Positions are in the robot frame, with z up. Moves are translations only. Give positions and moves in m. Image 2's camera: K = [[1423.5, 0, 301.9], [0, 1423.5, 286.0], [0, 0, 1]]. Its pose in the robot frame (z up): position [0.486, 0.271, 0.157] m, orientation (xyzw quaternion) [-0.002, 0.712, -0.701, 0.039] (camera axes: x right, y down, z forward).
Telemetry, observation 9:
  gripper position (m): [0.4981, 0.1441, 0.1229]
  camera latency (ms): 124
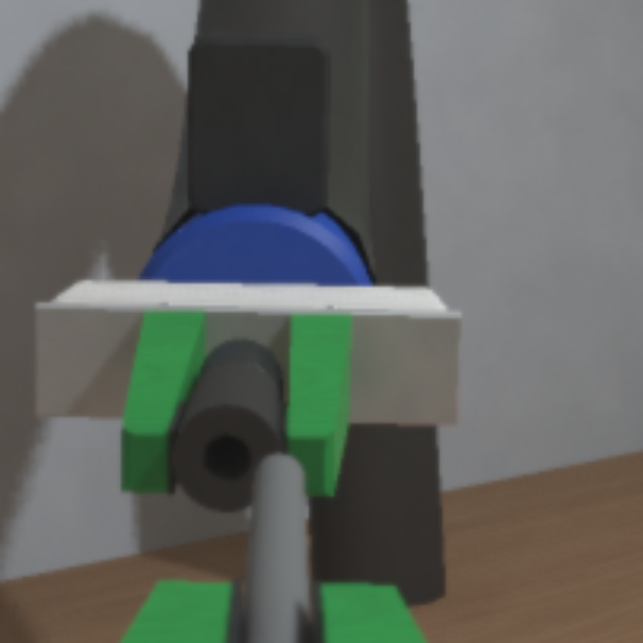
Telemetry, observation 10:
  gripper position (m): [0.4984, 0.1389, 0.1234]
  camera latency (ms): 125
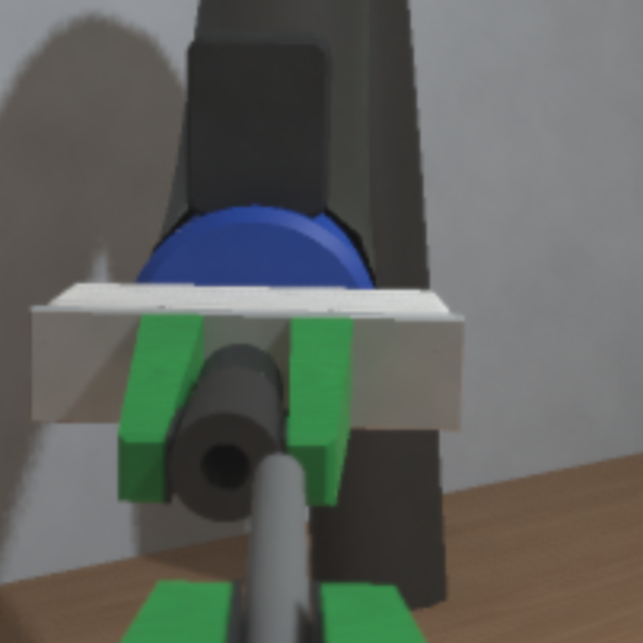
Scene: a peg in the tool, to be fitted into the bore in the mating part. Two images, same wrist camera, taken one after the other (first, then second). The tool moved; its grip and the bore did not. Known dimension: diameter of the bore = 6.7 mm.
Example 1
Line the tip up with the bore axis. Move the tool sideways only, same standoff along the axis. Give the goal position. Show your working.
Now at [0.4984, 0.1389, 0.1234]
Move by [0.0074, 0.0004, -0.0012]
x: 0.4984 + 0.0074 = 0.5058
y: 0.1389 + 0.0004 = 0.1393
z: 0.1234 - 0.0012 = 0.1222
Answer: [0.5058, 0.1393, 0.1222]
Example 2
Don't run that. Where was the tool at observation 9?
[0.4981, 0.1441, 0.1229]
